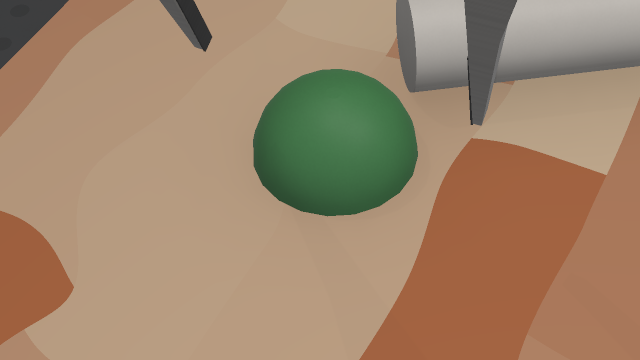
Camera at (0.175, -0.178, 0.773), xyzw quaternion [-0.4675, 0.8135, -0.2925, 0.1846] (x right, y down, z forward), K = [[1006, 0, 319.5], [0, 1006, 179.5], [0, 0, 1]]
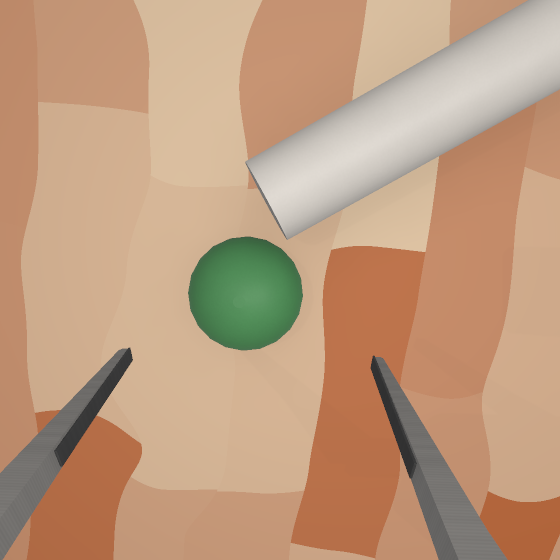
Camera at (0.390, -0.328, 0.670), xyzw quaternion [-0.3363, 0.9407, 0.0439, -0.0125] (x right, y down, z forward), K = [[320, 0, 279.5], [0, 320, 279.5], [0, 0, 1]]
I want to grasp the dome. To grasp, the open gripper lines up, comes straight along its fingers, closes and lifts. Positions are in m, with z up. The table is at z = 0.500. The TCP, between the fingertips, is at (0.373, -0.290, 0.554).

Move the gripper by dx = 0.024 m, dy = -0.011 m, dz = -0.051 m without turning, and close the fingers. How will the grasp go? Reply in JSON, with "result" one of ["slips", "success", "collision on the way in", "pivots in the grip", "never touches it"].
{"result": "success"}
